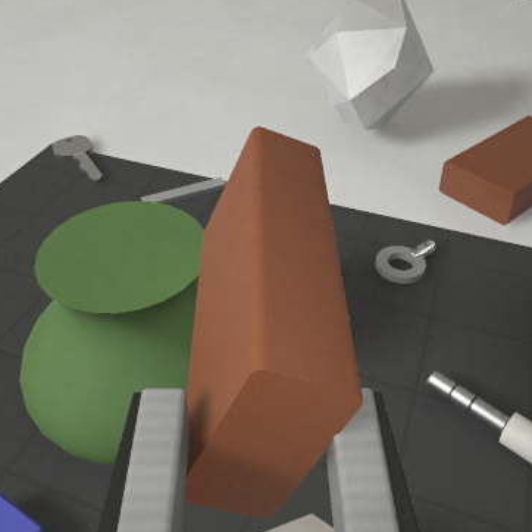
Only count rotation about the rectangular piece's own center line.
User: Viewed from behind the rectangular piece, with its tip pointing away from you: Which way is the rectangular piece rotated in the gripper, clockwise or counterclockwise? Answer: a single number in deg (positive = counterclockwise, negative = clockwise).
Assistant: -23

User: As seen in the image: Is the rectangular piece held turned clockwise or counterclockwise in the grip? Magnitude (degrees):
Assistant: clockwise, 23°

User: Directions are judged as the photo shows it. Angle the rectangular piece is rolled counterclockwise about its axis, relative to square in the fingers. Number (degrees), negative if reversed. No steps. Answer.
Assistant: -23
